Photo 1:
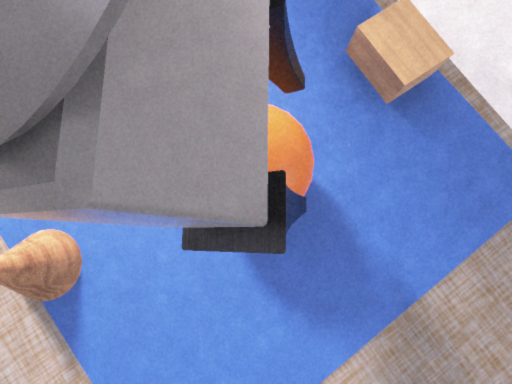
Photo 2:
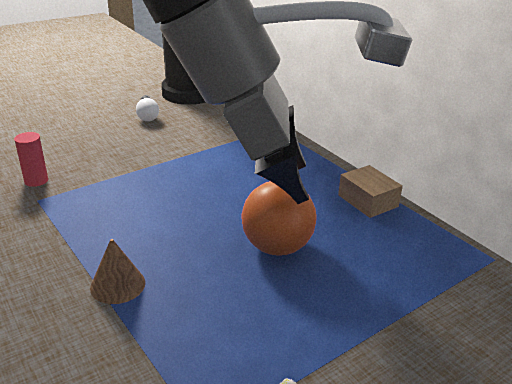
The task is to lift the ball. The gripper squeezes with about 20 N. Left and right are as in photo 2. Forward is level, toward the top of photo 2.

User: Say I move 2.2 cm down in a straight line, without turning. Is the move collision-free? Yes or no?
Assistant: No
